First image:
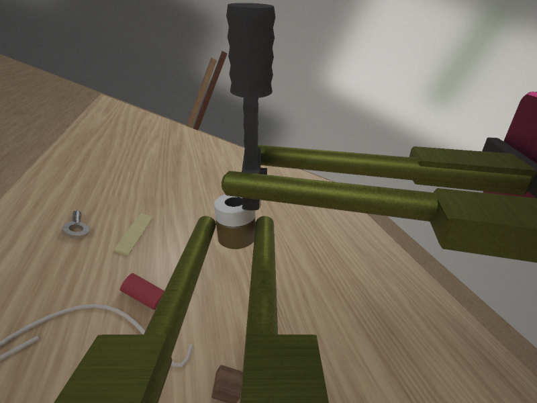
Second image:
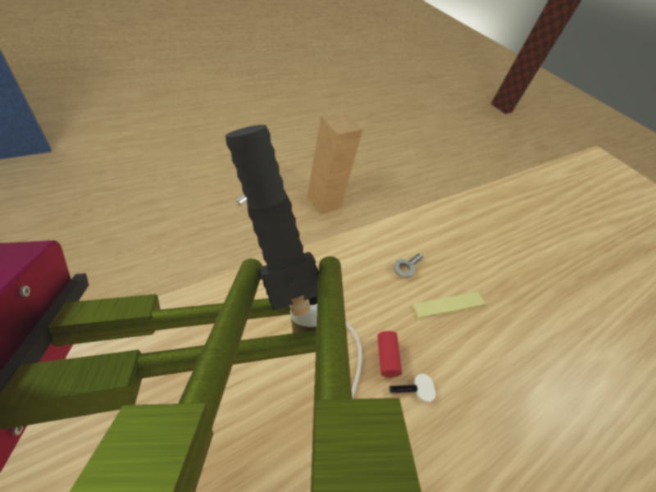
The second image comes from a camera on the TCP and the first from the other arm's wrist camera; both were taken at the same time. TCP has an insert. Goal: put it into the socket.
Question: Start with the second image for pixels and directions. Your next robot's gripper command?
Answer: Swing the insert's tail end 9.8° right and 3.7° away from the camera, pivoting on its tip. Shift the insert 5.2 mm right and 10.5 mm away from the camera. Then push it straight in.
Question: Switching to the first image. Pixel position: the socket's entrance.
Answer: (234, 201)
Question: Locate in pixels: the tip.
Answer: (251, 205)
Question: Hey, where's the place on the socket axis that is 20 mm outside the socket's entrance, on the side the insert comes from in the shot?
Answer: (232, 166)
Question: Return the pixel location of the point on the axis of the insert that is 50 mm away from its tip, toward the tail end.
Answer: (251, 107)
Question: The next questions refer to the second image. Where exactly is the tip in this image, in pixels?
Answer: (300, 309)
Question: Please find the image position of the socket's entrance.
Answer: (310, 299)
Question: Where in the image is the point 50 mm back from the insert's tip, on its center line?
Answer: (271, 214)
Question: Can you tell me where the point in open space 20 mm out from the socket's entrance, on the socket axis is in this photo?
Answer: (308, 264)
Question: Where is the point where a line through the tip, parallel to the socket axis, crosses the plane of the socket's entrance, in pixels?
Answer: (301, 312)
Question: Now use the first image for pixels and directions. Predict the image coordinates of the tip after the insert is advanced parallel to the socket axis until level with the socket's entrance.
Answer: (251, 208)
